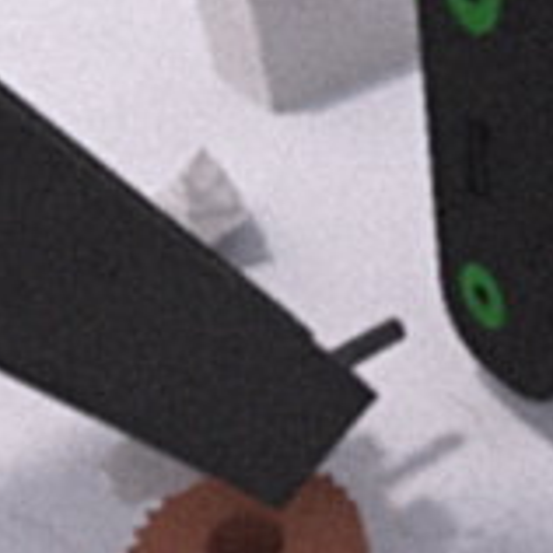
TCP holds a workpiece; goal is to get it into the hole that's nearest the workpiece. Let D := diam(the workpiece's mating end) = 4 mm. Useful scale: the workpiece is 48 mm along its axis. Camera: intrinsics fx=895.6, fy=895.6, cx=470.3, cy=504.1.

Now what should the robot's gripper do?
Shift the workpiece 2 mm down in the image and 2 mm closer to the camera. Then push it straight in.
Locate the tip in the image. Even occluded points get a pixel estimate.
[401, 326]
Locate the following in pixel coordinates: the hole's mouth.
[482, 296]
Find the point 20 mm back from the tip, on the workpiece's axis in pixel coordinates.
[289, 388]
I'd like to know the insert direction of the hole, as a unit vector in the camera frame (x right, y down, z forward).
[0.79, -0.49, 0.35]
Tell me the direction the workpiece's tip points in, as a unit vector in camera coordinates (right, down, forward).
[0.77, -0.51, 0.37]
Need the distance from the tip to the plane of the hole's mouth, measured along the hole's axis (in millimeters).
14
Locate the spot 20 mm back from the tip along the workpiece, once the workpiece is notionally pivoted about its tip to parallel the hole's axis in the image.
[286, 385]
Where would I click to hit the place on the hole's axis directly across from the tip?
[410, 334]
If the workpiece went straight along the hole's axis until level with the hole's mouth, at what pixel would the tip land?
[472, 289]
